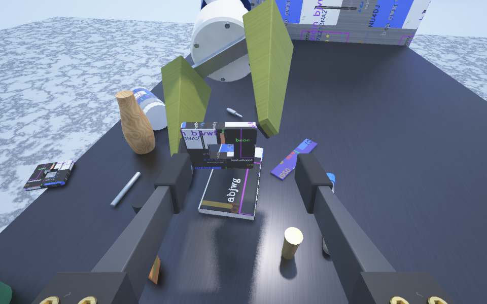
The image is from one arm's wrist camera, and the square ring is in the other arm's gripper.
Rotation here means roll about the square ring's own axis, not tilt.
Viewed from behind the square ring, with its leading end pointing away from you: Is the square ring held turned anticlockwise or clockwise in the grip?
Anticlockwise
